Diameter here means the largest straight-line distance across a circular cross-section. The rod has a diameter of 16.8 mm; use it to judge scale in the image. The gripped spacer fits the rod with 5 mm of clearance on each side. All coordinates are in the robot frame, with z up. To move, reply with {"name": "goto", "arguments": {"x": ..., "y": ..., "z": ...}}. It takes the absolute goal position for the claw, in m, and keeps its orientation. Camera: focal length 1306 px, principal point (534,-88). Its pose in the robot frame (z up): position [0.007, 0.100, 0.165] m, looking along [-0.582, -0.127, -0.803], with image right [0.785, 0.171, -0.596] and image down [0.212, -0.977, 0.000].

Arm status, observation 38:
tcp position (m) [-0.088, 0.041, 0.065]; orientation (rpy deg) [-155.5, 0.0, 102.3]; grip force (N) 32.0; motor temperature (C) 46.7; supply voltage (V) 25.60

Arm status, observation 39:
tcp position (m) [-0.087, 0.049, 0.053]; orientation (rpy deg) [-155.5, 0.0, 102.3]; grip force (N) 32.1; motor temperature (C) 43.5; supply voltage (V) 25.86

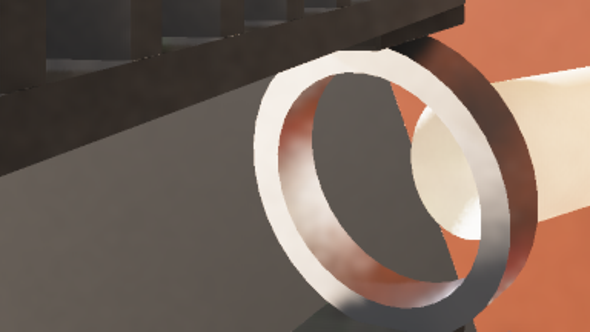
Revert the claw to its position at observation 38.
{"name": "goto", "arguments": {"x": -0.088, "y": 0.041, "z": 0.065}}
